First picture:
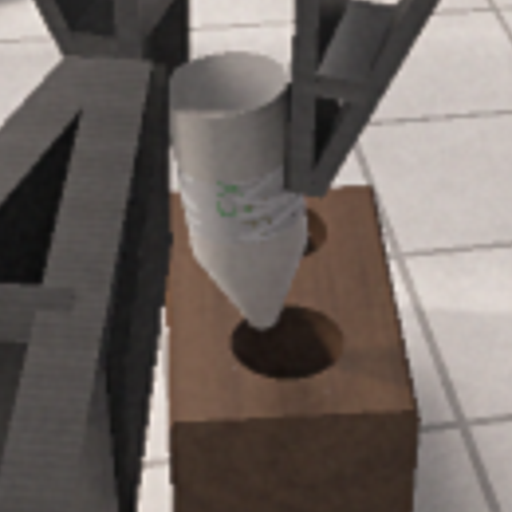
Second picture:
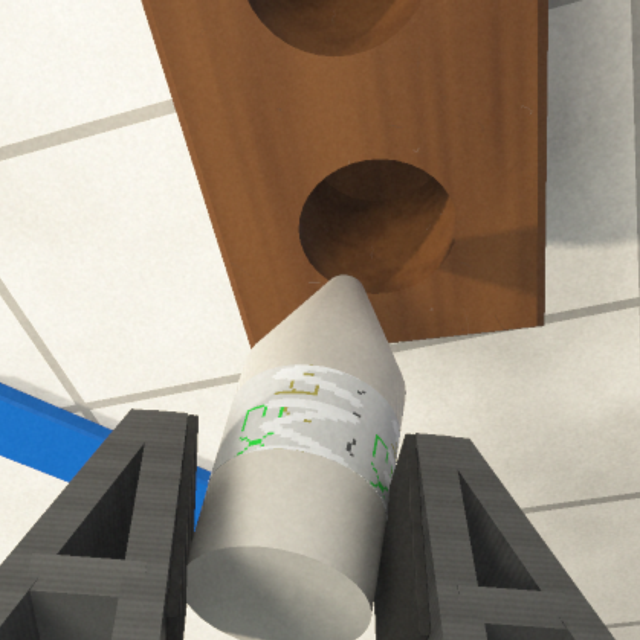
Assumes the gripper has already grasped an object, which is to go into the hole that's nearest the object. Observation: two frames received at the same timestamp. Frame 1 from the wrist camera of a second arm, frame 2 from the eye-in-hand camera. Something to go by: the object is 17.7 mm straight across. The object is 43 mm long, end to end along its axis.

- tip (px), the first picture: [263, 319]
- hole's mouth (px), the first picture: [287, 341]
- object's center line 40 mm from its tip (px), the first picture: [228, 103]
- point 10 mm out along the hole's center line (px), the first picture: [287, 293]
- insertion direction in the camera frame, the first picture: [-0.05, 0.78, 0.62]
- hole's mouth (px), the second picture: [377, 231]
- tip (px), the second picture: [345, 290]
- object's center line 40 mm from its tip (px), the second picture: [281, 573]
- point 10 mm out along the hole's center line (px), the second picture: [376, 286]
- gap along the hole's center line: 7.0 mm
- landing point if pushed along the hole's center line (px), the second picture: [347, 252]
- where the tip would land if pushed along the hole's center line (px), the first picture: [263, 352]
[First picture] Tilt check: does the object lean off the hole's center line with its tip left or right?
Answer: right
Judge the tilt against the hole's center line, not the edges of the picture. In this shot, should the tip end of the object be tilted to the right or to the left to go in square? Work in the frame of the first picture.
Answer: It should be tilted to the left.
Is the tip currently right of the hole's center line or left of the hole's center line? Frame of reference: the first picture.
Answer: left
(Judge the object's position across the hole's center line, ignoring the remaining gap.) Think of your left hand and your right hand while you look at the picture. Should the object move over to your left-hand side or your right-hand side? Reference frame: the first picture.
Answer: It should move over to the right-hand side.
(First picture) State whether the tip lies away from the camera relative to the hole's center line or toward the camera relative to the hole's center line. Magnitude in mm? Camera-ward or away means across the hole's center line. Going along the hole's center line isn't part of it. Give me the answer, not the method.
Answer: toward, 2.7 mm
